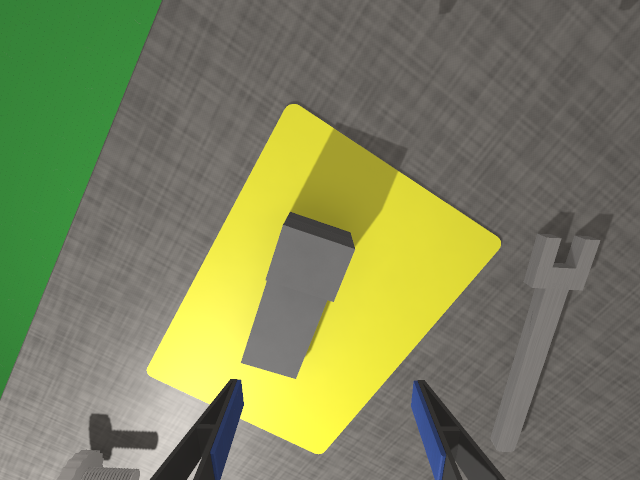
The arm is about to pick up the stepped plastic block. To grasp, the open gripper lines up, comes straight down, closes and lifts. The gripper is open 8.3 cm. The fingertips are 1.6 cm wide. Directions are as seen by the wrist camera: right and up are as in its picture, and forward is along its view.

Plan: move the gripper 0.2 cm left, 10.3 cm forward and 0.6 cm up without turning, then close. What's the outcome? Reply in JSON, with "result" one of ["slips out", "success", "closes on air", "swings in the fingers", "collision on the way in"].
{"result": "closes on air"}

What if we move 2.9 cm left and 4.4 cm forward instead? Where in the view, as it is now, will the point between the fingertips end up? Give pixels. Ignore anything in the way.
(280, 357)

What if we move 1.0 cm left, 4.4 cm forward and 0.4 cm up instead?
(310, 350)
